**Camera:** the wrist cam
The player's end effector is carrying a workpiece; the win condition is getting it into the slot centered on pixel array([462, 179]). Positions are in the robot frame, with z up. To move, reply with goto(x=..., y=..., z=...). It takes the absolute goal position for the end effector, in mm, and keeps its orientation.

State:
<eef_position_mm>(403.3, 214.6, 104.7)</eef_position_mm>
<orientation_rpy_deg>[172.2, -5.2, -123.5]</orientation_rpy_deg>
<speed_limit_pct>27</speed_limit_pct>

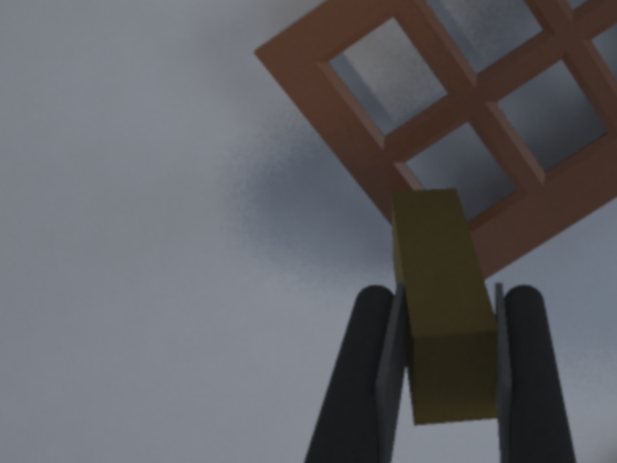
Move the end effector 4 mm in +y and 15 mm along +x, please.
goto(x=418.3, y=218.6, z=104.7)
